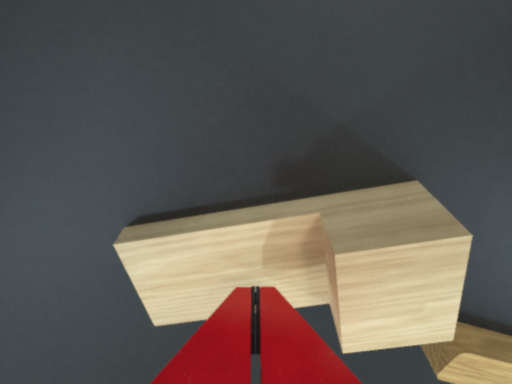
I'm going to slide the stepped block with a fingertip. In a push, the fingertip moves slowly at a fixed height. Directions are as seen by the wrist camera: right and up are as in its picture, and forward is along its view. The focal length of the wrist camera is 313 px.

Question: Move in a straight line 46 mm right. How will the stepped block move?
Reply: It slides along with almost no turn.
